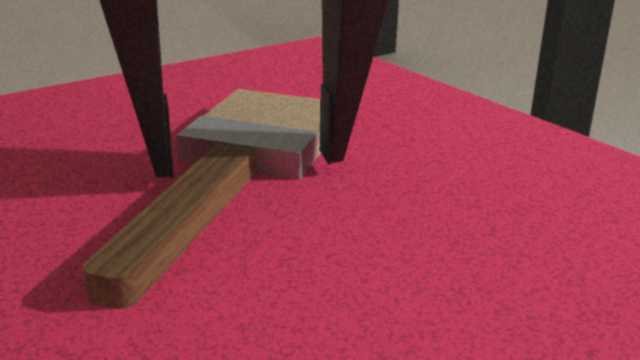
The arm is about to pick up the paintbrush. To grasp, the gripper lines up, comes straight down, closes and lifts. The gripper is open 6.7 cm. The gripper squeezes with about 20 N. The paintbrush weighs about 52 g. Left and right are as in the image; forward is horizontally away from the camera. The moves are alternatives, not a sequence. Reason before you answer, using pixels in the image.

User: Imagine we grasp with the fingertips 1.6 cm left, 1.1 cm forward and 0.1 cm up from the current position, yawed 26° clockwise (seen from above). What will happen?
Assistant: Open fingertips: [147, 142] and [288, 157]
Their height above the table: 0.8 cm
Way in: a finger hits the paintbrush at [288, 152].
Answer: A finger hits the paintbrush on the way in.

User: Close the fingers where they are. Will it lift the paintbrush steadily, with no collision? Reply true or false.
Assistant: Open fingertips: [172, 170] and [323, 157]
Their height above the table: 0.6 cm
Way in: clear.
The fingers overlap it by 0.7 cm from their tips.
Width at the pads: 5.3 cm
Once gripped, the pads press on it about 15° from head-on.
Weight: about 52 g
Center of mass: [239, 155], 1.2 cm horizontally from the middle of where it's gripped
The pads can hold that.
Answer: true
